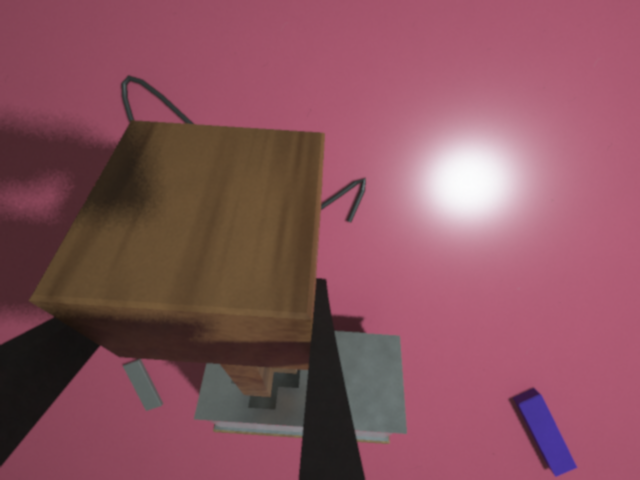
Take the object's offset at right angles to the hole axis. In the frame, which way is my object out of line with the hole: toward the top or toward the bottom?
top

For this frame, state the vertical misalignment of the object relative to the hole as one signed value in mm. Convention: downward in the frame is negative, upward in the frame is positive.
+1.3 mm

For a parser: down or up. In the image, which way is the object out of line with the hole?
up
